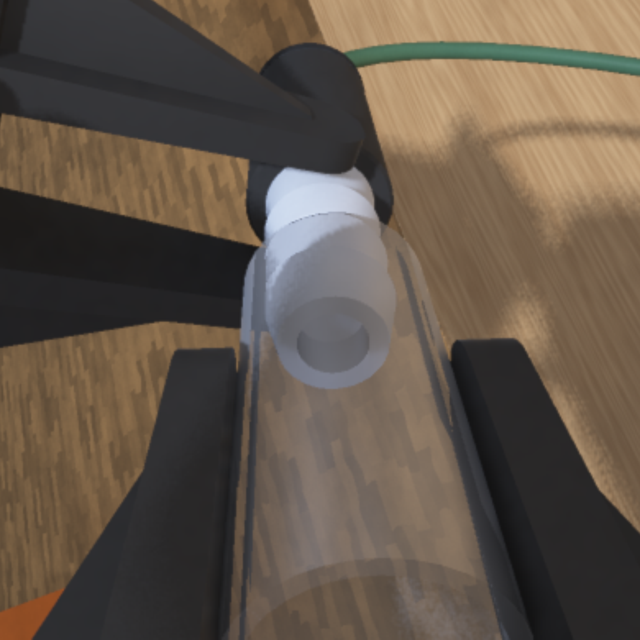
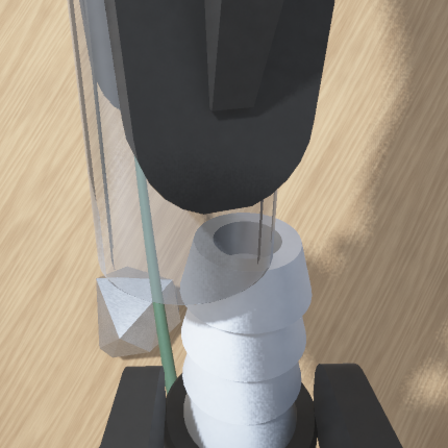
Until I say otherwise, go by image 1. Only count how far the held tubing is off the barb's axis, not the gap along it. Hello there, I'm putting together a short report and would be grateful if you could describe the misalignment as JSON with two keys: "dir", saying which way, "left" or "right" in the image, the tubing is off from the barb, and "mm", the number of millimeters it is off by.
{"dir": "right", "mm": 0.7}
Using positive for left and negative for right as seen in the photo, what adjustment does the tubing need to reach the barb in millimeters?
+0.7 mm
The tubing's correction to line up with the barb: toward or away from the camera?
Away
